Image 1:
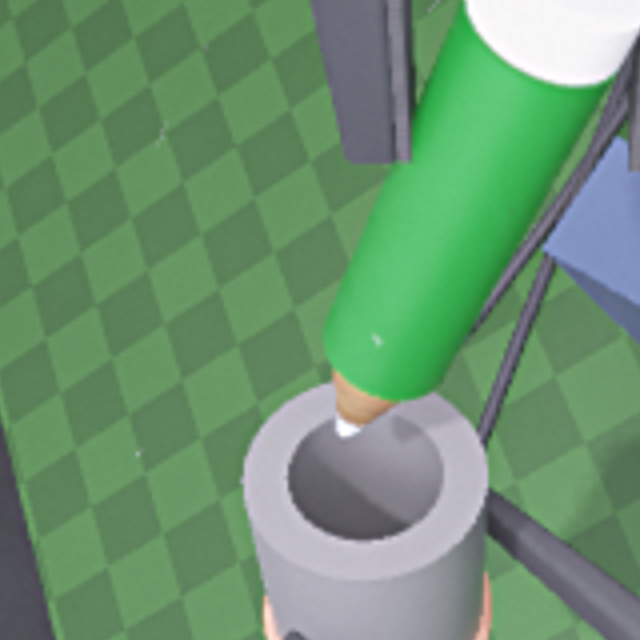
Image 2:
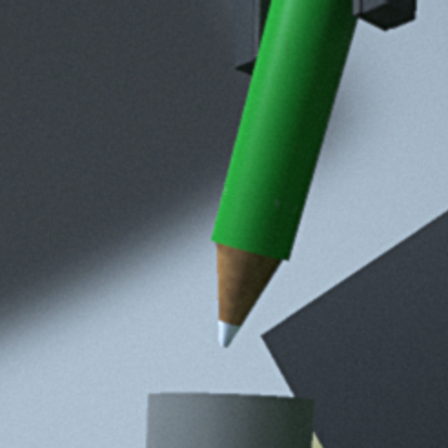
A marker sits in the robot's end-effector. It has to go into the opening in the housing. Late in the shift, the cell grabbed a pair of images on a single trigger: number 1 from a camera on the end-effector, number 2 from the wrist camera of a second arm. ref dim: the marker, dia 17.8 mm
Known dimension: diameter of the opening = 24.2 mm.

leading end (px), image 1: [344, 431]
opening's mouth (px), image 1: [365, 474]
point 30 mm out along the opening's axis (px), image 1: [354, 351]
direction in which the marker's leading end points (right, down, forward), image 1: [-0.36, 0.49, 0.79]
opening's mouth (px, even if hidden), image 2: [230, 397]
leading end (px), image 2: [223, 346]
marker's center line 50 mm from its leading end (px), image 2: [287, 113]
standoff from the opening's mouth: 11.5 mm
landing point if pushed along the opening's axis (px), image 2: [221, 397]
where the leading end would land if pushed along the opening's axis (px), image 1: [349, 475]
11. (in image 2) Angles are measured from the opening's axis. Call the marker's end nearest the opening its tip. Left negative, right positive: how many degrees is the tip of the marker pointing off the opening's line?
-13°
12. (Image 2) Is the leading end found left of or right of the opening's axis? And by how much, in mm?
left, 2.0 mm
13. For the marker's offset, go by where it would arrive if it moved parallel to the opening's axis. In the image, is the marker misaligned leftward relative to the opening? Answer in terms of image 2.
Yes
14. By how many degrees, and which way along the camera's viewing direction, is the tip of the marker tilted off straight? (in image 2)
14° away from the camera
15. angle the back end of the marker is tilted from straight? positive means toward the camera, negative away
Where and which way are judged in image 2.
+14°
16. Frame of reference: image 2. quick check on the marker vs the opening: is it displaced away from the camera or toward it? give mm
away from the camera, 1.5 mm
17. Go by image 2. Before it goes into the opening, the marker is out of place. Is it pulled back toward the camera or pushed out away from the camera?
Pushed out
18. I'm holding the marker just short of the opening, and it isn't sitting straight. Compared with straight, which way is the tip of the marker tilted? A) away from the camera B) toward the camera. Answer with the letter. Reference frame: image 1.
A
